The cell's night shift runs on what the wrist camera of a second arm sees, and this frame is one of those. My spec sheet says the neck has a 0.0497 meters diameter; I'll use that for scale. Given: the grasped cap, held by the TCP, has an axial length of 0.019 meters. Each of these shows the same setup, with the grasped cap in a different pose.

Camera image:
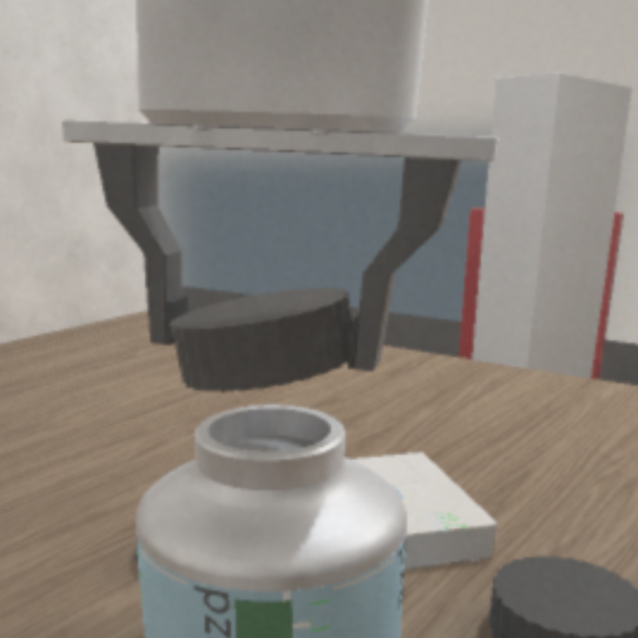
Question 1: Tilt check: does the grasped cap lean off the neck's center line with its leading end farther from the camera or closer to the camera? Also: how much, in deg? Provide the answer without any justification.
2° closer
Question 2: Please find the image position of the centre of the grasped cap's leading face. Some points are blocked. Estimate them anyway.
(268, 365)
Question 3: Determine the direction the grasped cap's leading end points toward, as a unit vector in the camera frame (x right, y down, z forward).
[0.17, 0.94, 0.30]

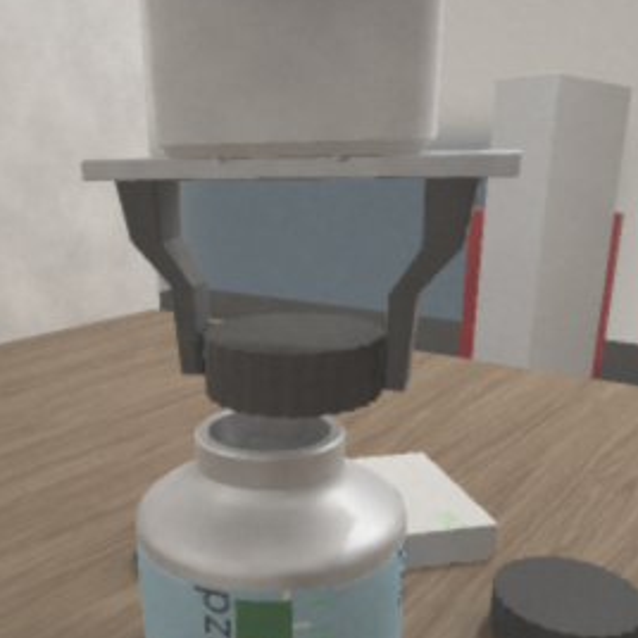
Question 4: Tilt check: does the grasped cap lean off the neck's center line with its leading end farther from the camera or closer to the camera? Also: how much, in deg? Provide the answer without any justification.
0°
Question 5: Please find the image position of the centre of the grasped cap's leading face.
(293, 389)
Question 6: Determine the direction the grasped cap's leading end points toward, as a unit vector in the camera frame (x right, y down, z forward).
[0.02, 0.94, 0.35]

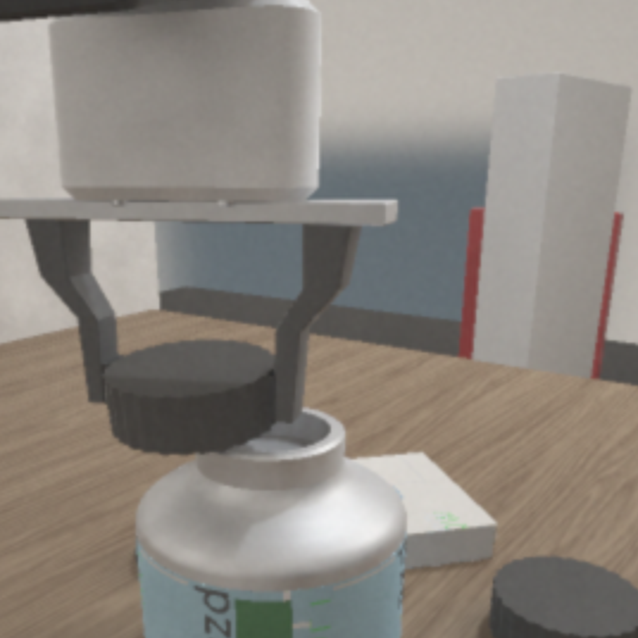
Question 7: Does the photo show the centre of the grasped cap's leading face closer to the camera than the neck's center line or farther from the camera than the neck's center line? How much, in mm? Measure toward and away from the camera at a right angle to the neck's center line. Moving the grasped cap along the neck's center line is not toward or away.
6 mm farther
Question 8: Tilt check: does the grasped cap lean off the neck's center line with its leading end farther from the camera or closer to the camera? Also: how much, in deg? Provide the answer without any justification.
4° farther
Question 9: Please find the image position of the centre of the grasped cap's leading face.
(195, 418)
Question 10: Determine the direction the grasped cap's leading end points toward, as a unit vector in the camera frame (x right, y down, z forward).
[0.06, 0.91, 0.41]
